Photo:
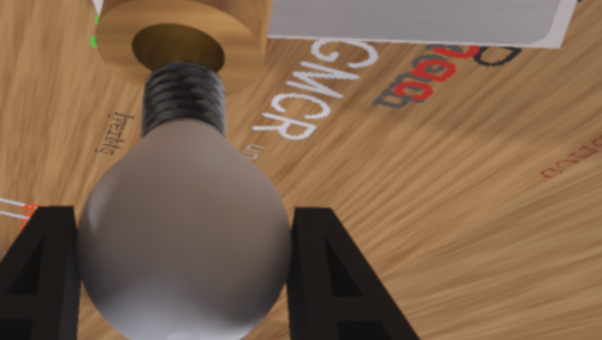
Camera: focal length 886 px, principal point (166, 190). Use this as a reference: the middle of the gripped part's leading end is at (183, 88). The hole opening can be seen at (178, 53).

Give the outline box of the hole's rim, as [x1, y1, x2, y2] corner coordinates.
[131, 23, 225, 80]

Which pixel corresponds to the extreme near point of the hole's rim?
(183, 24)

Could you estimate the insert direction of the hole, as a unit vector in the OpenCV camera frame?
[0.17, -0.88, 0.44]

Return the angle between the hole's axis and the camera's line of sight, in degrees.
55°

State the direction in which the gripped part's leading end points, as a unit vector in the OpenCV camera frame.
[0.01, -0.78, 0.62]

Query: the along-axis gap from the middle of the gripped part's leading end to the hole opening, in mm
1.7 mm

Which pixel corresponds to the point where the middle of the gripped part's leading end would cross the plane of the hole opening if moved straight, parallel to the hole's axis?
(185, 80)

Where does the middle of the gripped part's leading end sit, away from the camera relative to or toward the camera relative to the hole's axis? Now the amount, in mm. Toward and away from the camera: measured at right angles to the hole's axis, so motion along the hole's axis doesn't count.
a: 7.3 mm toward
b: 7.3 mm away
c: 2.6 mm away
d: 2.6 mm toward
b

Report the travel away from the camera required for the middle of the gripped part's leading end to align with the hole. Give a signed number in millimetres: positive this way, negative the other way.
-7.3

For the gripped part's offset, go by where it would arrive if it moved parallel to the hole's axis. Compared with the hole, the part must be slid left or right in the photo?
Left

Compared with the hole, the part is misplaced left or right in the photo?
Right

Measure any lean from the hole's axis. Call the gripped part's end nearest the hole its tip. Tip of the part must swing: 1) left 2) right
2

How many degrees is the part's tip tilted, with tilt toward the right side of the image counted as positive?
-8°

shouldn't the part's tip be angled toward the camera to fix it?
yes

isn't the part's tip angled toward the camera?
no
